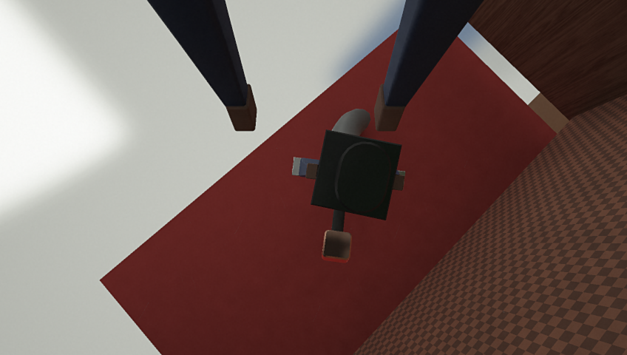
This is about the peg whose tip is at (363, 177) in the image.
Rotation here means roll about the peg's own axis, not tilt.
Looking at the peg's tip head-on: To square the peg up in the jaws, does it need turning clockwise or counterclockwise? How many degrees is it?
4° counterclockwise
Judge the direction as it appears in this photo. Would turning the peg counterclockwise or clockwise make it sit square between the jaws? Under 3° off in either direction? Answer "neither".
counterclockwise
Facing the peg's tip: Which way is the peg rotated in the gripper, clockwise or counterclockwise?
clockwise
